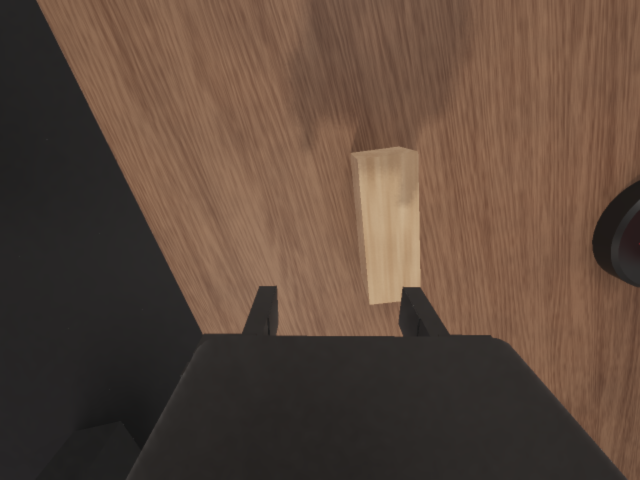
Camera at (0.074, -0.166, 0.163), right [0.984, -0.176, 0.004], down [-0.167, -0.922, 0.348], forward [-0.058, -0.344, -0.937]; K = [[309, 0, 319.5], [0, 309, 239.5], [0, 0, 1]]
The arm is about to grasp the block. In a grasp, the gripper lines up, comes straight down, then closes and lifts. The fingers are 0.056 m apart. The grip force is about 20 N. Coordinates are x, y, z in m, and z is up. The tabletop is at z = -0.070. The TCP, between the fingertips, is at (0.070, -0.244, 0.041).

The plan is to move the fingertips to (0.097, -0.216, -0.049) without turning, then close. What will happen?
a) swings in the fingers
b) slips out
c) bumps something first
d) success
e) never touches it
c

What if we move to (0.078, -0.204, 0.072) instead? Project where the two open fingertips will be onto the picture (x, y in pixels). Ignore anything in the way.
(263, 248) and (439, 249)

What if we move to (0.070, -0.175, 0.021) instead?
(249, 148) and (375, 150)

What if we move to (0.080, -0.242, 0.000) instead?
(302, 261) and (399, 262)

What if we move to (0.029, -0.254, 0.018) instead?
(214, 309) and (317, 310)
